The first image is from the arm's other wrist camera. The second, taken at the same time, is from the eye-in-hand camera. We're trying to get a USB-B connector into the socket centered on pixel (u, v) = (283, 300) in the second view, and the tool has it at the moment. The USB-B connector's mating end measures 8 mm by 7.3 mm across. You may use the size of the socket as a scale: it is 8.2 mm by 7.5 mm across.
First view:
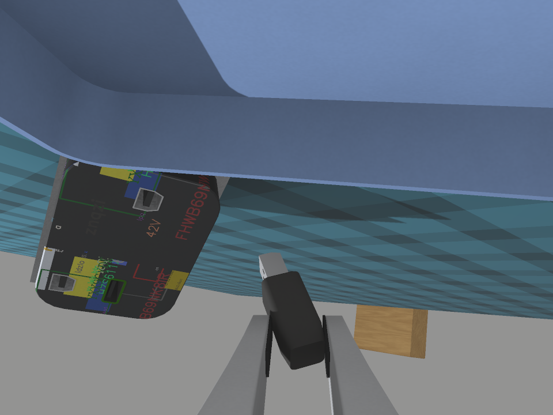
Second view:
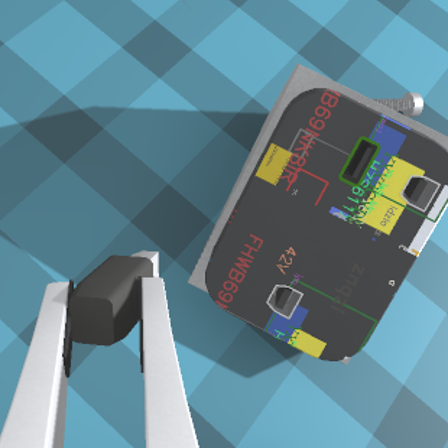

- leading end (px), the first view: (269, 260)
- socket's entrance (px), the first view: (148, 200)
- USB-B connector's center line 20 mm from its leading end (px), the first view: (287, 306)
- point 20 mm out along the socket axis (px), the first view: (147, 241)
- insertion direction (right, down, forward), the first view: [-0.18, -0.63, 0.75]
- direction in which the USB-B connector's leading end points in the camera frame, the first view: [-0.29, -0.61, 0.74]
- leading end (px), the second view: (145, 264)
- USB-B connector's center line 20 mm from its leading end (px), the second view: (120, 291)
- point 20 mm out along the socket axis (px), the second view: (284, 328)
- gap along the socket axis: 19.6 mm
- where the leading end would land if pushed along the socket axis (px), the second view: (158, 243)
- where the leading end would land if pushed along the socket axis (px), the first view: (260, 222)
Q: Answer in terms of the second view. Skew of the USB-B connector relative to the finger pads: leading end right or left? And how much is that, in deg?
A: right, 19 degrees
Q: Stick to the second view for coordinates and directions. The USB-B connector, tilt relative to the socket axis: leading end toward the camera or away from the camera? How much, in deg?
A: toward, 2 degrees
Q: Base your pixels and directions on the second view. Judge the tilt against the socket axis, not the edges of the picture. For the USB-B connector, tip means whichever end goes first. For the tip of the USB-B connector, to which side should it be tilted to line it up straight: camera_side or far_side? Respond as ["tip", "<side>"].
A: ["tip", "far_side"]
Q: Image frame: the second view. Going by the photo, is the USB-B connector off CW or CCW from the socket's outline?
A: It's off 27° CCW.
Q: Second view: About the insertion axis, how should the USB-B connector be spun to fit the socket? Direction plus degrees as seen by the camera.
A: CW 27°
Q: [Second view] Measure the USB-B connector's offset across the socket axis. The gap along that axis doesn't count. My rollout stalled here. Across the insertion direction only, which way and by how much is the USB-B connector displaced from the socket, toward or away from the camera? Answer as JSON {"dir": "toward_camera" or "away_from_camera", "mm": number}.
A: {"dir": "toward_camera", "mm": 6.4}
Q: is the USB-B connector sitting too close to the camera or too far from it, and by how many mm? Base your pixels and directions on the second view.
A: too close to the camera, 6.4 mm
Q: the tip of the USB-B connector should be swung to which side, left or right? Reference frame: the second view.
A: left
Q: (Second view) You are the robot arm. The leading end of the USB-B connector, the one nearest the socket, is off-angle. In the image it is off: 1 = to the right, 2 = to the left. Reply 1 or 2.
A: 1
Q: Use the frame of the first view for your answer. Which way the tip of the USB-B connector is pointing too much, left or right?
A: It points too much to the left.
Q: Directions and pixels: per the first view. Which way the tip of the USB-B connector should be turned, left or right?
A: It should be turned to the right.
